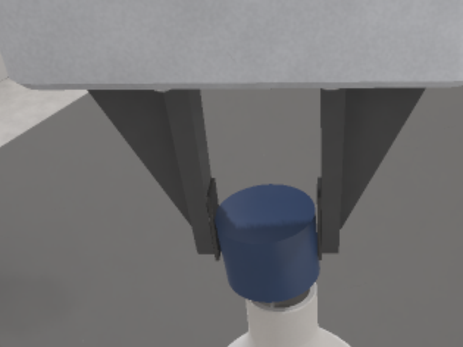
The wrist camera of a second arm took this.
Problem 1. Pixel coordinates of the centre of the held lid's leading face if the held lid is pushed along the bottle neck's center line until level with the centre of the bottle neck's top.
(275, 289)
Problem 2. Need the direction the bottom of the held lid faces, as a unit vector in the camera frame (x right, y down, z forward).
[0.06, 0.73, 0.68]
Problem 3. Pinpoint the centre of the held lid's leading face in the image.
(273, 271)
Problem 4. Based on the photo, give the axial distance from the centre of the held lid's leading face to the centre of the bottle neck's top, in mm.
7.3 mm
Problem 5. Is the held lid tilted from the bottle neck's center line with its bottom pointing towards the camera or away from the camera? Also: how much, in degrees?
away, 1 deg
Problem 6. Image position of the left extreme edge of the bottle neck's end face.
(246, 290)
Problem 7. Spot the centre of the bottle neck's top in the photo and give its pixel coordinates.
(280, 288)
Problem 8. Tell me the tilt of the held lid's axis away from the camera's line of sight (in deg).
50 deg
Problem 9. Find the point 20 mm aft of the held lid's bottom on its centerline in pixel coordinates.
(265, 215)
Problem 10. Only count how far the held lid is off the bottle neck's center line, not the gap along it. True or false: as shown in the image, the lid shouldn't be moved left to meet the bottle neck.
True
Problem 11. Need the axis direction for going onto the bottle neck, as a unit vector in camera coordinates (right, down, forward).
[0.01, 0.75, 0.66]
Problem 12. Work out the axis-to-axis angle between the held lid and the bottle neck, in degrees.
4 deg
